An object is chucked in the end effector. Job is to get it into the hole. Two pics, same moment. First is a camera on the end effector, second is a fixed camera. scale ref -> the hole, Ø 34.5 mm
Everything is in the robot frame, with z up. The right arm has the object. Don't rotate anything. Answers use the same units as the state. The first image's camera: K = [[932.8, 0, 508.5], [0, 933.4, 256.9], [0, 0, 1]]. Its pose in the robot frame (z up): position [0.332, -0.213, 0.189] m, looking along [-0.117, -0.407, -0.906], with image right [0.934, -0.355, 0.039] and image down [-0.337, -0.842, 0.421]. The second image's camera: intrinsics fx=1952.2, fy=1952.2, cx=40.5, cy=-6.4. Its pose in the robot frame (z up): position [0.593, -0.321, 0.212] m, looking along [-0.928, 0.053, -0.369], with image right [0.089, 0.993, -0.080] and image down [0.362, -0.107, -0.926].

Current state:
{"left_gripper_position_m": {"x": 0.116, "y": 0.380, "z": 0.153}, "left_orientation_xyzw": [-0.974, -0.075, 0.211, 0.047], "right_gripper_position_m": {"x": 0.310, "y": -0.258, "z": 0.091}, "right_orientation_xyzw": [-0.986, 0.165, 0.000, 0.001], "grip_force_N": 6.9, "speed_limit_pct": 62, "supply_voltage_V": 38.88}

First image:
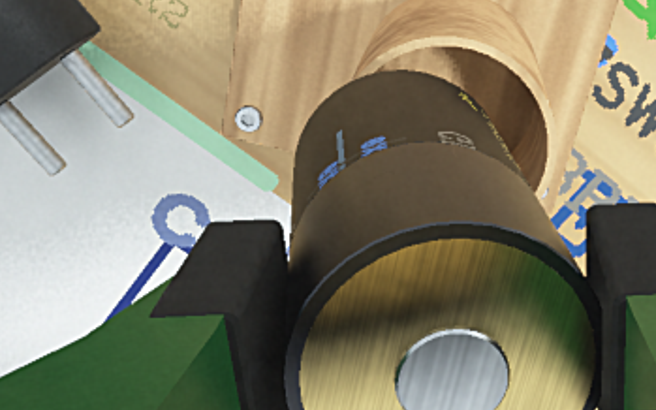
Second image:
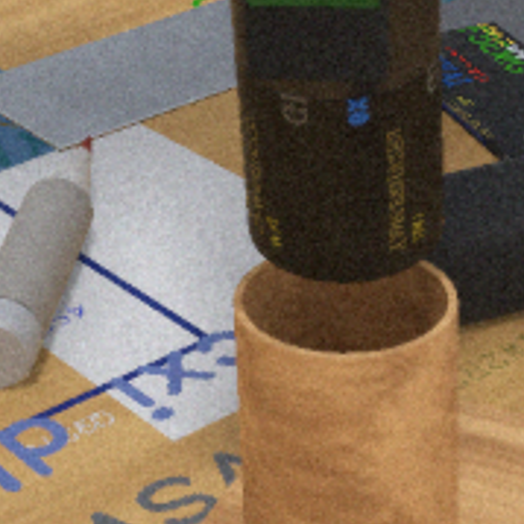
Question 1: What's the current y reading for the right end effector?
-0.258 m
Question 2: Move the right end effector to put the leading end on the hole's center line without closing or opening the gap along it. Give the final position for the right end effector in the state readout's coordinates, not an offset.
{"x": 0.317, "y": -0.260, "z": 0.091}
